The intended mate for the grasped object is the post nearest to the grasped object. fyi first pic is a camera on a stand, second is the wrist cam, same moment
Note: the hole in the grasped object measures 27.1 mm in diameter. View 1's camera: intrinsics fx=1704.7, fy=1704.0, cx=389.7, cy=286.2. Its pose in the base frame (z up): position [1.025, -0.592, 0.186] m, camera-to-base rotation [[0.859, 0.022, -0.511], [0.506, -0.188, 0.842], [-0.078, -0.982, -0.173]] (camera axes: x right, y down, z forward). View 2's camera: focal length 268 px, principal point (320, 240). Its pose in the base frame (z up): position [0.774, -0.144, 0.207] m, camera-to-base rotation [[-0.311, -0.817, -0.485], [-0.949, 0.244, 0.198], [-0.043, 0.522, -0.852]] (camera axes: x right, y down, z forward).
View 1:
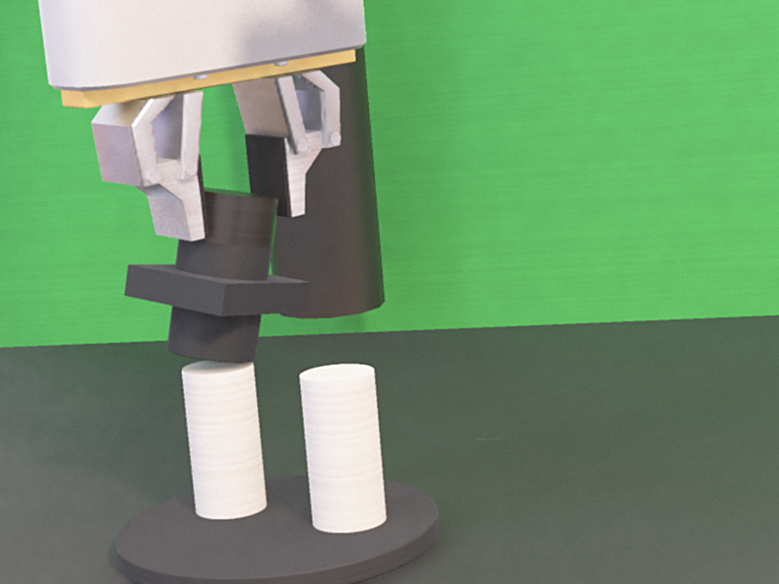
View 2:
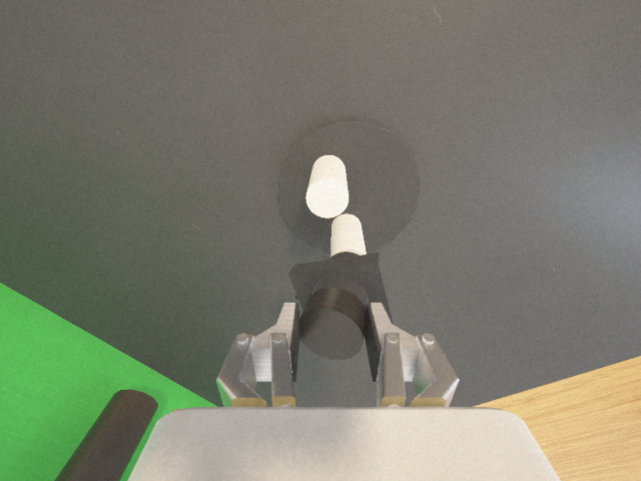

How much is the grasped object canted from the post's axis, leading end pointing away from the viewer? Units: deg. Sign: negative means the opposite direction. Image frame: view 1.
-3

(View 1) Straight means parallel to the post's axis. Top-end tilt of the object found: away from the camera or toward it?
The top end is tilted 3° away from the camera.

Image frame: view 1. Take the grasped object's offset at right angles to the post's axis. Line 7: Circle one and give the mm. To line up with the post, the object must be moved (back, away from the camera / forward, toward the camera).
Forward, toward the camera, 3.4 mm

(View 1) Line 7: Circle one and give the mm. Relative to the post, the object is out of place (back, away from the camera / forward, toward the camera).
Back, away from the camera, 3.4 mm

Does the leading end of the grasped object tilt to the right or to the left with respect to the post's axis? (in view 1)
left
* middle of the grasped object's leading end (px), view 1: (211, 354)
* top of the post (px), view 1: (217, 366)
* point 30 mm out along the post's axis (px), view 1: (209, 282)
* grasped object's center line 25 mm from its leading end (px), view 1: (220, 284)
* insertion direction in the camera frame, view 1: [0.08, 0.98, 0.17]
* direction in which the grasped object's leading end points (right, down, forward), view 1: [-0.13, 0.99, 0.09]
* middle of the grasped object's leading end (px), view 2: (348, 271)
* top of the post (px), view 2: (349, 264)
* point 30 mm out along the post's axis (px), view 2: (351, 294)
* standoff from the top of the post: 3.7 mm
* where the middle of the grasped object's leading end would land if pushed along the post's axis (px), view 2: (348, 268)
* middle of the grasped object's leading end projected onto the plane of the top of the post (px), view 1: (212, 364)

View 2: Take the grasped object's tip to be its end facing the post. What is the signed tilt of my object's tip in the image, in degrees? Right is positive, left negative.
12°

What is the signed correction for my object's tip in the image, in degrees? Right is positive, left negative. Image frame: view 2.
-12°

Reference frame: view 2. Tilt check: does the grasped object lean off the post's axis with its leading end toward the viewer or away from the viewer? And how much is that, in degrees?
away, 6°
